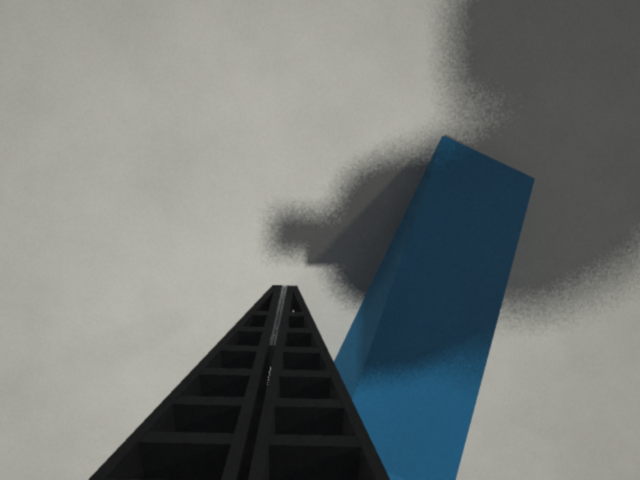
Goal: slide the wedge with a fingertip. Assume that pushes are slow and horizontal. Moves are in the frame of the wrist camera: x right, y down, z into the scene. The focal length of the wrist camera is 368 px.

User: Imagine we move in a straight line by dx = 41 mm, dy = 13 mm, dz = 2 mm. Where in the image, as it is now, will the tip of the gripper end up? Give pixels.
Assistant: (403, 330)

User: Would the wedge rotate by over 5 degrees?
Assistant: No
